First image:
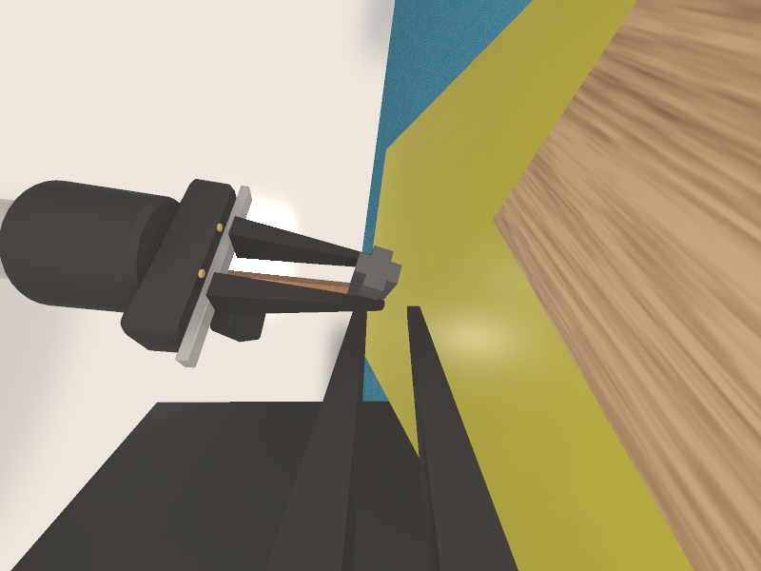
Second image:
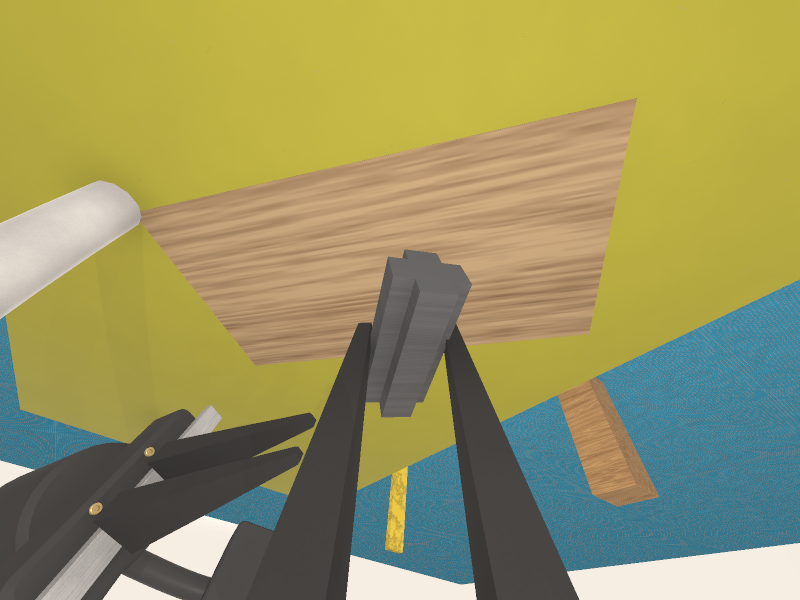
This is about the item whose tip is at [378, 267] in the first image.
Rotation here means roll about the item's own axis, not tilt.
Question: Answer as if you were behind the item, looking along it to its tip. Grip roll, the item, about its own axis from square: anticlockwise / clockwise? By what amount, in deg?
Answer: 10° anticlockwise
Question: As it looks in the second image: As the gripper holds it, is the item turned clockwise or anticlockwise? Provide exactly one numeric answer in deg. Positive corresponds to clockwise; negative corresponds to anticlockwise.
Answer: -10
